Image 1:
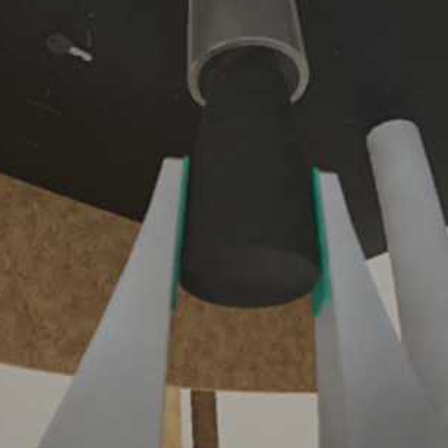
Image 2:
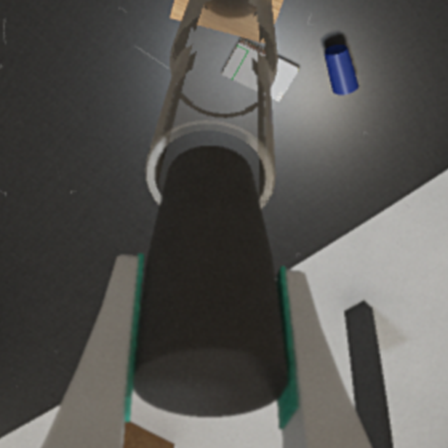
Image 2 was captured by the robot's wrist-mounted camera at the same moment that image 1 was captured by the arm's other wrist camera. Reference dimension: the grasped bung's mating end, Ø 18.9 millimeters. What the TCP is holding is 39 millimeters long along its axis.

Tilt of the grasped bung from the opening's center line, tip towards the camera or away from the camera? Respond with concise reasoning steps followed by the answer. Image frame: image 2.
Tip at (209,178)
30 mm back along its center line: (209,326)
If it were straight, that would be at (194,310)
The difference has a component of 16.0 px away from the camera
At about 4.74 px/mm, that's 16.0 / 4.74 = 3.4 mm
Its rear end leans asin(3.4 / 30) = 7° that way, so its tip points towards the camera
=> Towards
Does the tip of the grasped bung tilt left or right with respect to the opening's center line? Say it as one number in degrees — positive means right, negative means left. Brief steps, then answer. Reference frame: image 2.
Tip at (209,178)
30 mm back along its center line: (209,326)
If it were straight, that would be at (194,310)
The difference has a component of 17.7 px right
At about 7.41 px/mm, that's 17.7 / 7.41 = 2.4 mm
Its rear end leans asin(2.4 / 30) = 5° that way, so its tip points left
=> -5
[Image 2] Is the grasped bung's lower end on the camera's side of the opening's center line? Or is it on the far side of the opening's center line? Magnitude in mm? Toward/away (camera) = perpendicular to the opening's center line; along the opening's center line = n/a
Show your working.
Image 2: tip at (209,178), opening at (209,178)
Image 1: tip at (248,89), opening at (248,82)
Let g be the gap along the axis, d the offset away from image 2's camera, and s the offset to the right in image 2
s ≈ 0.0 mm
In image 2 it looks 0.0 mm out along the axis: 0.58 g + 0.81 d = 0.0
In image 1 it looks 1.4 mm out along the axis: 0.75 g - 0.65 d - 0.1 s = 1.4
Solving: g = 1.2 mm, d = -0.8 mm
=> 0.8 mm to the camera's side
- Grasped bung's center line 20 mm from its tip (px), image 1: (248,173)
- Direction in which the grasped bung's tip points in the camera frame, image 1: [0.00, -0.76, 0.65]
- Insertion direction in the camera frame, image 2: [0.07, -0.68, 0.73]
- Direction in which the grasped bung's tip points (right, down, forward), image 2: [0.00, -0.76, 0.65]
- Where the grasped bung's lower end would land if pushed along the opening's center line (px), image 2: (210,174)
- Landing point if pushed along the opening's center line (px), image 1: (248,85)
